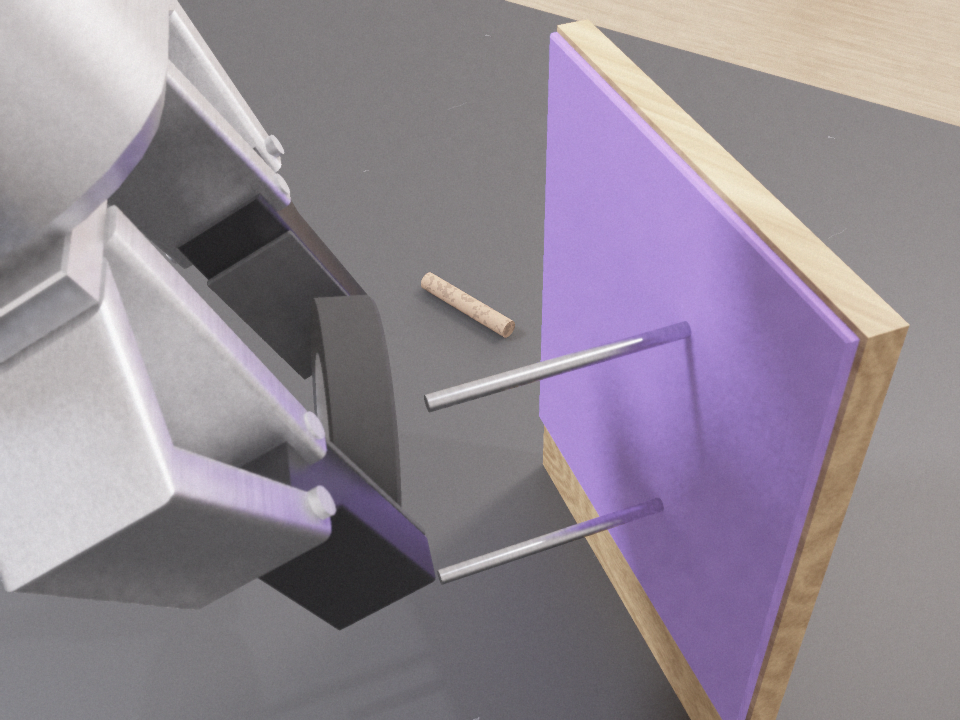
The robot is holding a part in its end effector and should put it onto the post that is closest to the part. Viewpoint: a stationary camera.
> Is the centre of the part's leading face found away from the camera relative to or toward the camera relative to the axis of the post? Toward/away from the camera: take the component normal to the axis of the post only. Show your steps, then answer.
Leading end at [380, 431], post at [427, 403]
Gap along the axis ≈ 8.9 mm
Pushed straight on, it lands at [423, 419]
Its miss has a component of 8.0 px away from the camera
Scale that way ≈ 0.99 px/mm
Offset = 8.0 / 0.99 = 8.1 mm
Answer: Away
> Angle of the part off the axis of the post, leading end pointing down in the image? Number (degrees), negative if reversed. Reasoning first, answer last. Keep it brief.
Leading end at [380, 431]
10 mm back along its center line: [330, 436]
If it were straight, that would be at [331, 445]
The difference has a component of 9.7 px up in the image
At about 5.1 px/mm, that's 9.7 / 5.1 = 1.9 mm
Its back end leans asin(1.9 / 10) = 11° that way, so its leading end points down in the image
Answer: 11
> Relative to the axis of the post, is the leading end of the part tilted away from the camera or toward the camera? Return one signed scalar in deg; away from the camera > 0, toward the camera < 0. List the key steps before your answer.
Leading end at [380, 431]
10 mm back along its center line: [330, 436]
If it were straight, that would be at [331, 445]
The difference has a component of 0.2 px away from the camera
At about 0.54 px/mm, that's 0.2 / 0.54 = 0.4 mm
Its back end leans asin(0.4 / 10) = 2° that way, so its leading end points toward the camera
Answer: -2
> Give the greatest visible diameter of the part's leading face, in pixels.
276 px
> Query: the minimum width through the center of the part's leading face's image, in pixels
32 px
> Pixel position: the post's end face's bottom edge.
[429, 412]
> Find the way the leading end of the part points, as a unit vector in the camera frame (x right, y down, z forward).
[0.98, -0.08, 0.21]
